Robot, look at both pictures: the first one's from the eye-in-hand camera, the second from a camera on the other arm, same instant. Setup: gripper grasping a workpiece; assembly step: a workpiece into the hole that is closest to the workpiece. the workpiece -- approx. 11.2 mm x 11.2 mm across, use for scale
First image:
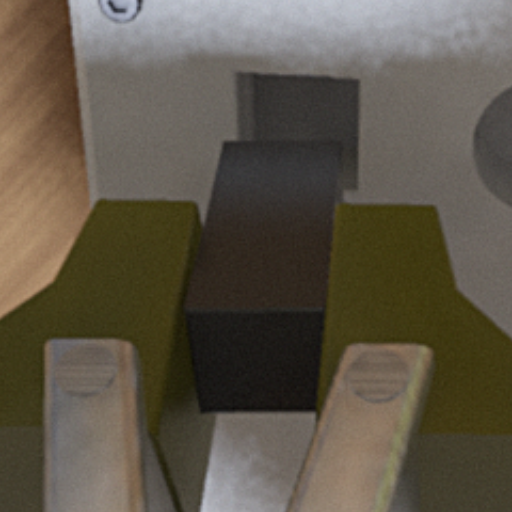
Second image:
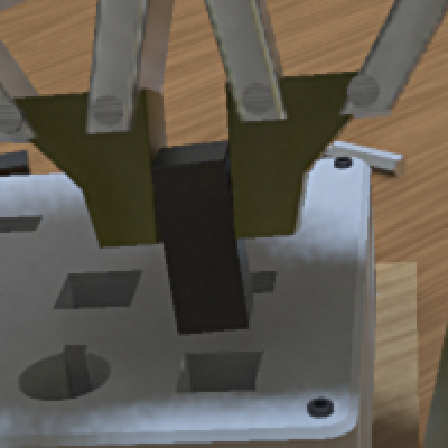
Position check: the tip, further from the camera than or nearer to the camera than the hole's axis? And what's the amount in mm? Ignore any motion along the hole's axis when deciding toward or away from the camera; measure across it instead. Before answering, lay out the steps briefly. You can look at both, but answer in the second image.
The second image: tip at (216, 318), hole at (219, 370)
The first image: tip at (286, 189), hole at (297, 134)
Let g be the gap along the axis, d the offset away from the second image's camera, and s the offset to the right in the second image
s ≈ 0.6 mm
In the second image it looks 8.2 mm out along the axis: 0.86 g + 0.5 d = 8.2
In the first image it looks 5.5 mm out along the axis: 0.41 g + 0.82 d + 0.4 s = 5.5
Solving: g = 8.2 mm, d = 2.3 mm
So: Further, 2.3 mm
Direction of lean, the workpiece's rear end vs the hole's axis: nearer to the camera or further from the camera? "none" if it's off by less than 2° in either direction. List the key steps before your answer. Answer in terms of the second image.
Tip at (216, 318)
20 mm back along its center line: (198, 197)
If it were straight, that would be at (202, 202)
The difference has a component of 6.0 px further from the camera
At about 2.64 px/mm, that's 6.0 / 2.64 = 2.3 mm
Its rear end leans asin(2.3 / 20) = 7° that way, so its tip points nearer to the camera
So: Further
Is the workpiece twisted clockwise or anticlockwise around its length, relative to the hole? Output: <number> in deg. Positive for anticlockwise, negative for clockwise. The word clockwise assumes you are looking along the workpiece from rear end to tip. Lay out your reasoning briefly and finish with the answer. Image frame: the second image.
Across its tip, its midline runs from (182, 322) to (251, 315)
Matched to the hole, that would run from (182, 321) to (251, 315)
So it's rolled about 2° anticlockwise
So: 2
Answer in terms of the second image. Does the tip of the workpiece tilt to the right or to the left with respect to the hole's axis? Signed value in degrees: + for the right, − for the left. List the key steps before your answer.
Tip at (216, 318)
20 mm back along its center line: (198, 197)
If it were straight, that would be at (202, 202)
The difference has a component of 3.4 px to the left
At about 6.59 px/mm, that's 3.4 / 6.59 = 0.5 mm
Its rear end leans asin(0.5 / 20) = 1° that way, so its tip points to the right
So: 1
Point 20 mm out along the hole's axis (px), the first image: (271, 223)
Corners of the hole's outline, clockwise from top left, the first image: (234, 72), (359, 79), (358, 192), (239, 185)
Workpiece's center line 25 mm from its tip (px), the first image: (262, 348)
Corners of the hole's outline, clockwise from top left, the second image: (186, 352), (261, 349), (254, 389), (175, 392)
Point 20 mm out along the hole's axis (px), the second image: (205, 258)
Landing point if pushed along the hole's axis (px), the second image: (222, 362)
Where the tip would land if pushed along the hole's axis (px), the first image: (296, 155)
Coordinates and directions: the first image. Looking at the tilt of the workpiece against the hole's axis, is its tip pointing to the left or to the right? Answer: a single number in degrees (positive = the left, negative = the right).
4
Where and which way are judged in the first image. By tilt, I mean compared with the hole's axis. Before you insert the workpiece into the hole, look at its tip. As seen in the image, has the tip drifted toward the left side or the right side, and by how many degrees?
The left side, 4 degrees
